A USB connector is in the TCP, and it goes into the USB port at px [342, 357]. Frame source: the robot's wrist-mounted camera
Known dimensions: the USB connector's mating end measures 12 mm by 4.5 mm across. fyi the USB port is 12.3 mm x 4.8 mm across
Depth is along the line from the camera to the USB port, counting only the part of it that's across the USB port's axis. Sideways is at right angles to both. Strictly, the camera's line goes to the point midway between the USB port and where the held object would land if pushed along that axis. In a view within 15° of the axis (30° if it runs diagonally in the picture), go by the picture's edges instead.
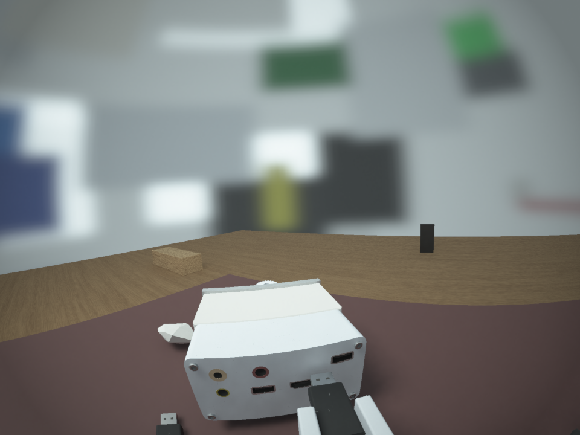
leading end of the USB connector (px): (320, 376)
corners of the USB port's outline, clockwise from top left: (332, 357), (352, 352), (352, 358), (332, 363)
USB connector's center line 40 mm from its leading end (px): (338, 427)
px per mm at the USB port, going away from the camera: 1.2
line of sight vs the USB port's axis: 45.2 degrees
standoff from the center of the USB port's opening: 5 mm
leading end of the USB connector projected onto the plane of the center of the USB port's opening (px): (318, 371)
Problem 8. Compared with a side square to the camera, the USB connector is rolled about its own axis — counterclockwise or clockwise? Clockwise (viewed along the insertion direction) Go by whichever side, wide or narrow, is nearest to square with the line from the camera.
clockwise
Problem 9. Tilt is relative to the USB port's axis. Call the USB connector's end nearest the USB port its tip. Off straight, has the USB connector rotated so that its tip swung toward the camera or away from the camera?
Away from the camera
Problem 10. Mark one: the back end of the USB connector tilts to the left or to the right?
left
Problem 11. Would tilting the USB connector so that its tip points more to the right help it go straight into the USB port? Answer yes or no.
no
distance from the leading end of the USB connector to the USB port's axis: 16 mm
